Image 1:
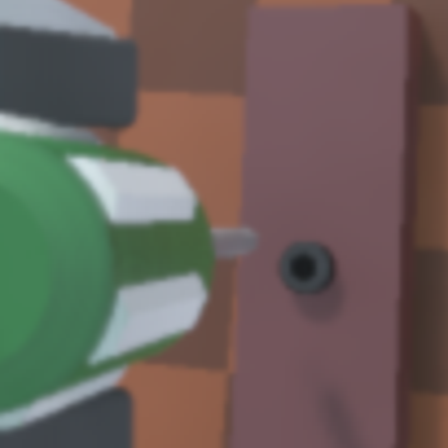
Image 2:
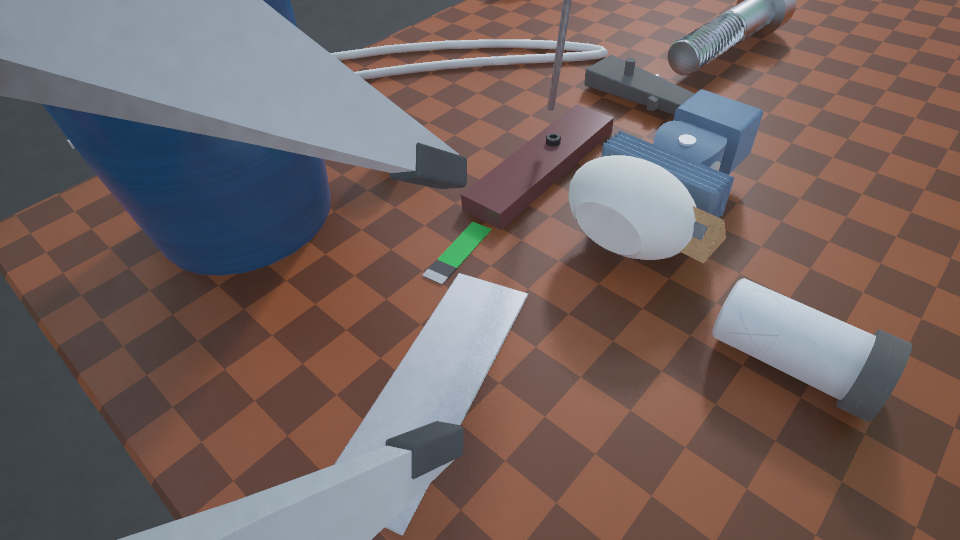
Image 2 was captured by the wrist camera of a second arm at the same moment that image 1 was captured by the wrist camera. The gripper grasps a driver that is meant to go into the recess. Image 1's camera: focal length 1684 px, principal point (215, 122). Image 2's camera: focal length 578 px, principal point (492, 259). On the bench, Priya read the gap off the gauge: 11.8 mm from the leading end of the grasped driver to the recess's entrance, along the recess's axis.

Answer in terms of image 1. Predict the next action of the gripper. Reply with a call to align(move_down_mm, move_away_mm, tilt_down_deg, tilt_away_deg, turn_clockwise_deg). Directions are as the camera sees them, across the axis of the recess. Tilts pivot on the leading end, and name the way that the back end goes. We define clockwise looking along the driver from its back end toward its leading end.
align(2.7, -4.3, -2, 9, 0)
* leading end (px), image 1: (246, 240)
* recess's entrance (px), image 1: (303, 267)
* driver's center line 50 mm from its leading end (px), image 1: (163, 249)
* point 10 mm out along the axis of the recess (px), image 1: (280, 265)
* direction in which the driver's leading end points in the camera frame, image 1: [0.18, 0.05, 0.98]
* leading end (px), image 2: (550, 108)
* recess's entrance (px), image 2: (553, 136)
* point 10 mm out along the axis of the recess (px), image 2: (554, 117)
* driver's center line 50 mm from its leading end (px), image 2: (566, 6)
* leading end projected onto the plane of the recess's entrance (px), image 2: (549, 130)
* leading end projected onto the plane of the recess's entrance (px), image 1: (274, 243)
